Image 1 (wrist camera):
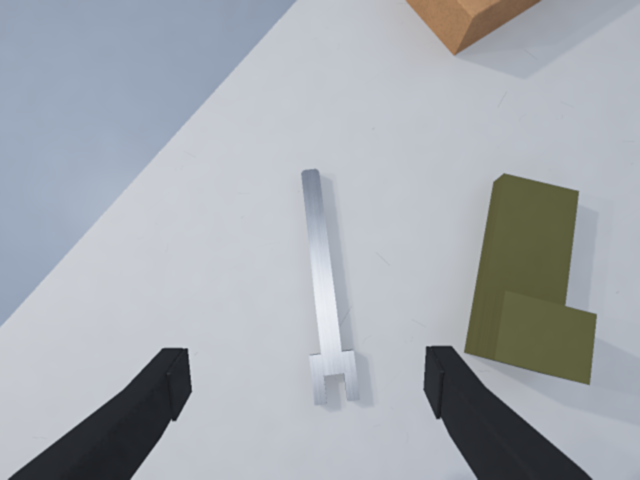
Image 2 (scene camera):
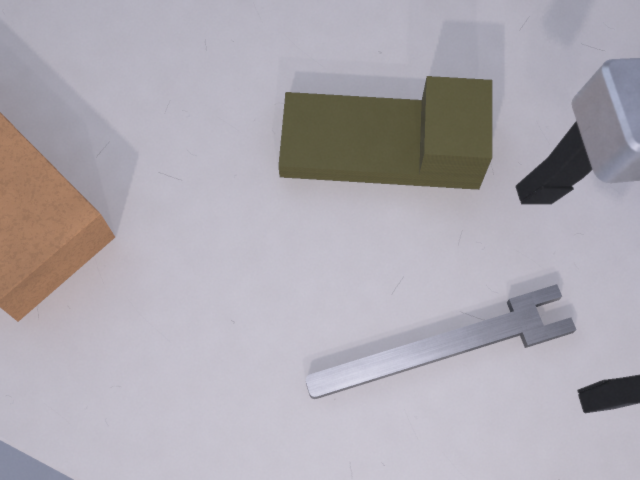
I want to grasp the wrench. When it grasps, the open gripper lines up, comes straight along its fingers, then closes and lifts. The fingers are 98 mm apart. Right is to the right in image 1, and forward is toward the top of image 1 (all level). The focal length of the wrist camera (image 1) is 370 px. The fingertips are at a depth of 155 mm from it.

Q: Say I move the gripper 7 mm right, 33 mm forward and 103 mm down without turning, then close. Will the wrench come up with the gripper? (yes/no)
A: yes

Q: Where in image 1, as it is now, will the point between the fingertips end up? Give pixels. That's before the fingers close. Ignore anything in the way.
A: (323, 301)

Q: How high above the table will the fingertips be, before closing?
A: 9 mm

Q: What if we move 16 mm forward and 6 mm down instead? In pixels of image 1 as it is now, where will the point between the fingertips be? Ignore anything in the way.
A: (308, 330)

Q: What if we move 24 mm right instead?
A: (365, 368)

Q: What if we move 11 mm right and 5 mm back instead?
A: (333, 381)

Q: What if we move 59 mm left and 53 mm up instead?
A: (89, 393)

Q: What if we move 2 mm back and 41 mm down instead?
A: (310, 362)

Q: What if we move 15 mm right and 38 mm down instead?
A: (339, 360)
